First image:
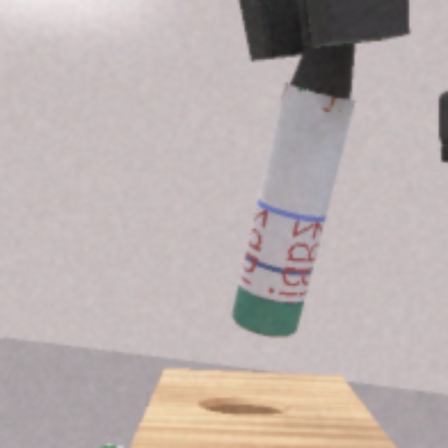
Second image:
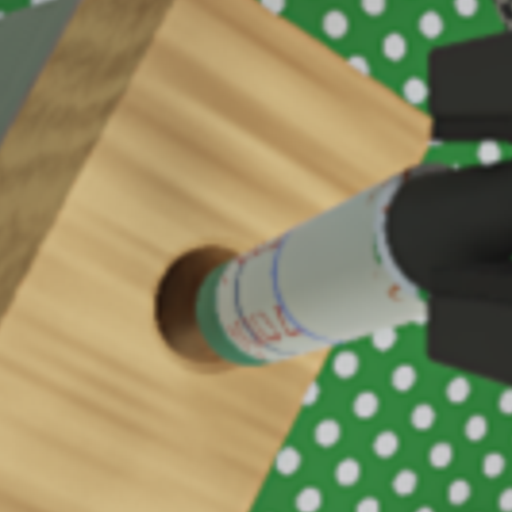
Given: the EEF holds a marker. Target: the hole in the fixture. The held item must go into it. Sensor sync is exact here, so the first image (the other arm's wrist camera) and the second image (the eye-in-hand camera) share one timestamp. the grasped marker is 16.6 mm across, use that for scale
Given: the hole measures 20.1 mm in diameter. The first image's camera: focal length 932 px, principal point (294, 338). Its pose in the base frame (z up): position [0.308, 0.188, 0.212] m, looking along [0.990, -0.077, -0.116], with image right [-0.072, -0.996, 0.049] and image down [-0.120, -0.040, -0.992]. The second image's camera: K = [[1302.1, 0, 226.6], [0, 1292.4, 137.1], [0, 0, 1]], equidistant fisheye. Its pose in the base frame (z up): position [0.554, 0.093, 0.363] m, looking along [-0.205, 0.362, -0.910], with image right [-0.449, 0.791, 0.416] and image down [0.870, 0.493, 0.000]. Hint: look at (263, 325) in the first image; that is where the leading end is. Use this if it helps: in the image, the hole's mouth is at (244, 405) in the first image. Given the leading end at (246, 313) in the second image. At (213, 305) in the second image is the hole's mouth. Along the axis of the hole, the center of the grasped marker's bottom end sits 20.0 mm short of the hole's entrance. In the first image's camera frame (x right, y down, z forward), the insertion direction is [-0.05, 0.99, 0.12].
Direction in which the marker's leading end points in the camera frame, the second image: [-0.36, 0.28, 0.89]
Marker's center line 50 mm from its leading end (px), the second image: (407, 247)
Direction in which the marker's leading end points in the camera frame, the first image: [-0.23, 0.92, 0.31]
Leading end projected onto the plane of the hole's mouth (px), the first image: (259, 405)
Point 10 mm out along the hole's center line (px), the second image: (239, 313)
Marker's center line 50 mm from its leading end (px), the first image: (312, 124)
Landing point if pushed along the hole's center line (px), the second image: (193, 298)
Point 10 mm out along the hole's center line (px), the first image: (246, 365)

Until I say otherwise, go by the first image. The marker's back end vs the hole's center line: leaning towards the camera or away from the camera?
Towards

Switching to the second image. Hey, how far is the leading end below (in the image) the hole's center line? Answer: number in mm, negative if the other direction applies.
-0.2

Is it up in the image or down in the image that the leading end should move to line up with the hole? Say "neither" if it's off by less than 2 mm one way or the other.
neither
